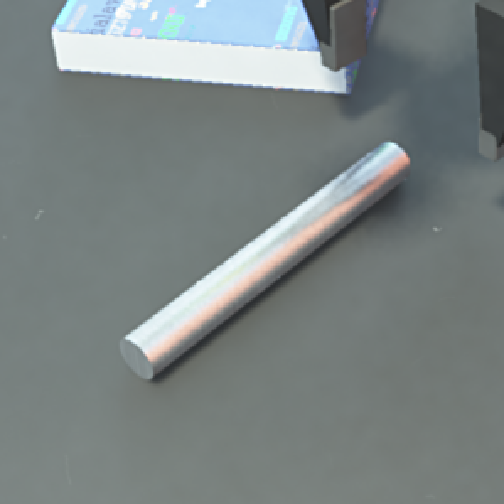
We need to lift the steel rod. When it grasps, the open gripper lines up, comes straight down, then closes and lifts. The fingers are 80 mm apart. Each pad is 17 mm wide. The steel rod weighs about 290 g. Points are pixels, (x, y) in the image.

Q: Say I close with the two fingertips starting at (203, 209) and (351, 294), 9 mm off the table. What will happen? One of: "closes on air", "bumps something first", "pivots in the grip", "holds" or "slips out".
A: holds
